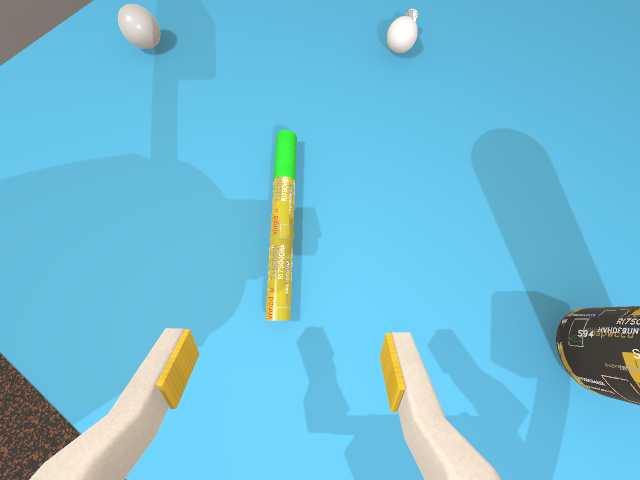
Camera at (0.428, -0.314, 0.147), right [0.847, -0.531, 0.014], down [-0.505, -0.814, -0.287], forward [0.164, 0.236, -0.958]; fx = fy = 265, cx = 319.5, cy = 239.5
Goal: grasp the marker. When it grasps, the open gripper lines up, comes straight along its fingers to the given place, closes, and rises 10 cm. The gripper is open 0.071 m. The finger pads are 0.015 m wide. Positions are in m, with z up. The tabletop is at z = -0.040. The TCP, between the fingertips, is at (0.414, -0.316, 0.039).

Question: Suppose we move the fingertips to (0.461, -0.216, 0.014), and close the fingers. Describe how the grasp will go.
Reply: The fingers miss it, and close on air.

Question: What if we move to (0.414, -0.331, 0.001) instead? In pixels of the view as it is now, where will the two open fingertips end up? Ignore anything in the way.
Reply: (241, 363) and (382, 365)

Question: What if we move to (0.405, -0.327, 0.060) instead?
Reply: (150, 402) and (397, 406)
